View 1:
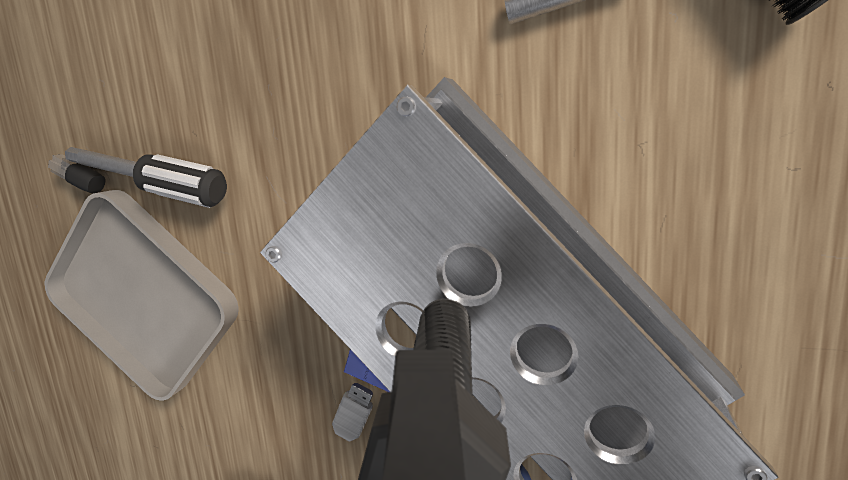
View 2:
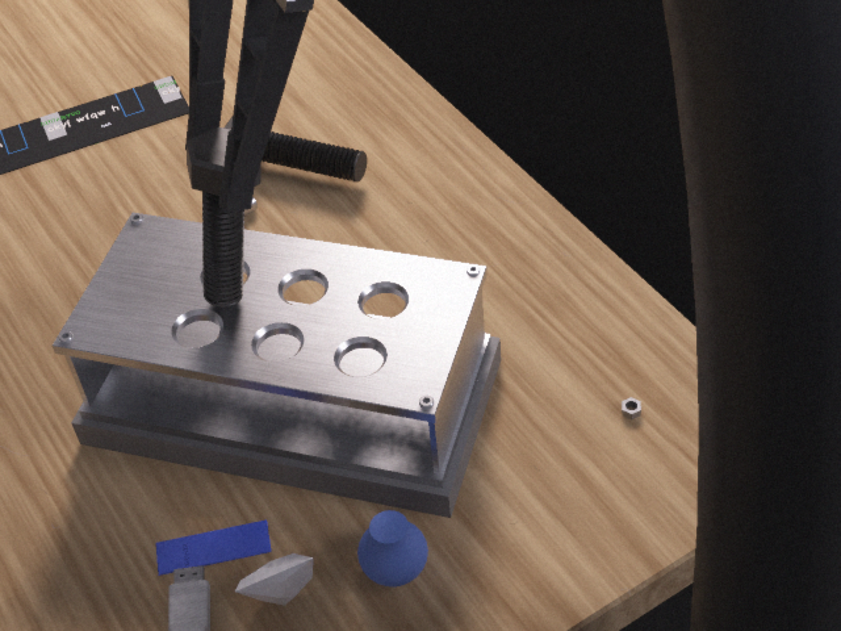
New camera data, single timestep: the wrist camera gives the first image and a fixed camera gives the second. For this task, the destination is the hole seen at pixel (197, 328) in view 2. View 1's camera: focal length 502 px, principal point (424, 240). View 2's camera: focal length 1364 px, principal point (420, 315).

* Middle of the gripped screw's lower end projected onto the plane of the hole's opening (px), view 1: (448, 315)
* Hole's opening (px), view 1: (404, 330)
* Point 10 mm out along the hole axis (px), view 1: (396, 341)
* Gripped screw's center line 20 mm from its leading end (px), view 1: (443, 344)
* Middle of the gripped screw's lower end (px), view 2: (223, 295)
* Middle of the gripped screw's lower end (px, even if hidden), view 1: (445, 321)
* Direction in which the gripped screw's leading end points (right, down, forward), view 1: [0.08, -0.25, 0.97]
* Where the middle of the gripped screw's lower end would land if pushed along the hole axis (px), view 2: (224, 302)
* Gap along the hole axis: 5.2 mm

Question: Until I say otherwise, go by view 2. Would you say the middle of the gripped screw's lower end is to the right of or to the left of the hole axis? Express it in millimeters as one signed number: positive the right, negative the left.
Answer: 16.3

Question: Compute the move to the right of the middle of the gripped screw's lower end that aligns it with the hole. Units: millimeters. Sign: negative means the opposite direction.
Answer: -16.3
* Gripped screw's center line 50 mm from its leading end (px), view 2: (223, 215)

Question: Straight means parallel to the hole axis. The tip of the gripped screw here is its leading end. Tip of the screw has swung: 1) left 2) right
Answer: 1

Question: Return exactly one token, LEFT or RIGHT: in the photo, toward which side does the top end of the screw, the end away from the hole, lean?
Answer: RIGHT

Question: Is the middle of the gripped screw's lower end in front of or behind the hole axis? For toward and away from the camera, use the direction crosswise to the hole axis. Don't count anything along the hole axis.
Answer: Behind

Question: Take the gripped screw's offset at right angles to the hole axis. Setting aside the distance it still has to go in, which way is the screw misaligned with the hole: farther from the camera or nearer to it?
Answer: Farther
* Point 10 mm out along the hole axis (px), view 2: (193, 314)

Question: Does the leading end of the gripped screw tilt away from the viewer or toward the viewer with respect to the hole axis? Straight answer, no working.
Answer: Toward

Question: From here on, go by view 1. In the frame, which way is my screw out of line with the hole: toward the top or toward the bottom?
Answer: top

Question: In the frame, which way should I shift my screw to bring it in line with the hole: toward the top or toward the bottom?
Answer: bottom

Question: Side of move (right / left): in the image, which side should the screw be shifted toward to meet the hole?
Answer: Left

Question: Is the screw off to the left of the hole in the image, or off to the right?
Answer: It's off to the right.
